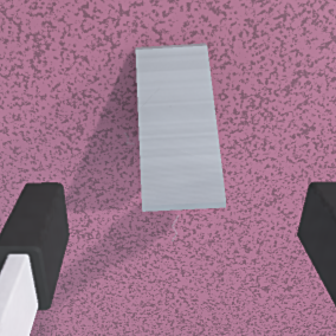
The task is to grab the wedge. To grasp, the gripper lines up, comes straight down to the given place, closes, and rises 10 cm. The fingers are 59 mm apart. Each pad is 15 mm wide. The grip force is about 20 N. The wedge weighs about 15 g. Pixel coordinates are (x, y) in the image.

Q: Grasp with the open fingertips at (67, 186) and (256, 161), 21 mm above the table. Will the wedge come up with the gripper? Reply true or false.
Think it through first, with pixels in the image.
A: Way in: clear.
The fingers overlap it by 14 mm from their tips.
Width at the pads: 23 mm
Once gripped, the pads press on it head-on.
Weight: about 15 g
Center of mass: (175, 126), 10 mm horizontally from the middle of where it's gripped
The pads can hold that.
Answer: true
